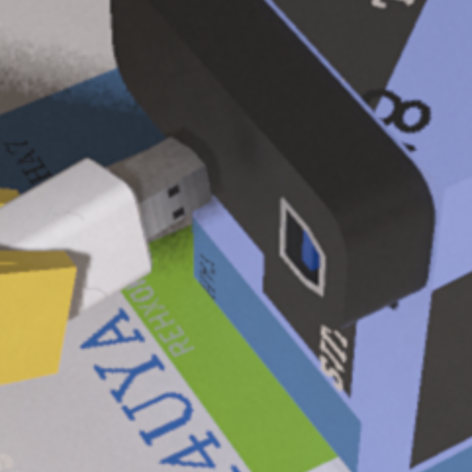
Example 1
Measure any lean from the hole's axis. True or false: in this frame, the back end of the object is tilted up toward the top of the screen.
False

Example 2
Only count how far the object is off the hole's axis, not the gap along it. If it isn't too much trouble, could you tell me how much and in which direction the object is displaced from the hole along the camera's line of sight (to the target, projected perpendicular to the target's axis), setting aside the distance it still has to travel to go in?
11.9 mm away from the camera

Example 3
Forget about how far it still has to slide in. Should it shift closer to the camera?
Yes

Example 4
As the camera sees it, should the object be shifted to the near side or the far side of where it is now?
the near side

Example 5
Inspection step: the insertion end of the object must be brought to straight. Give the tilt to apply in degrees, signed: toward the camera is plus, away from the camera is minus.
4.2°

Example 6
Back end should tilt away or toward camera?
away

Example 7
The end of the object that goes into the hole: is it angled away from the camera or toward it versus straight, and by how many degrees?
Away from the camera, 4.2°

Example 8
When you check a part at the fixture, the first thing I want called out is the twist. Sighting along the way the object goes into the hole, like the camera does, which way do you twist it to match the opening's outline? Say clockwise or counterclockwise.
clockwise

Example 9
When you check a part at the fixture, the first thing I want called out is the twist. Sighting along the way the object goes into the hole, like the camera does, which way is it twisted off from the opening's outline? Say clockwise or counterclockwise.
counterclockwise

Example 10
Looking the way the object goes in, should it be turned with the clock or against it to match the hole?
With it

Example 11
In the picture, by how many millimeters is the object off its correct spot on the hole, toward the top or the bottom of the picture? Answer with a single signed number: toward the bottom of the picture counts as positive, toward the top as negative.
-15.1 mm

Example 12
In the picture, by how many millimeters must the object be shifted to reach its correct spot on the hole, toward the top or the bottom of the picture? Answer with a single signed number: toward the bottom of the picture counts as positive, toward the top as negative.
+15.1 mm

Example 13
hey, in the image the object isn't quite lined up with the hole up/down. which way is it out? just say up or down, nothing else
up
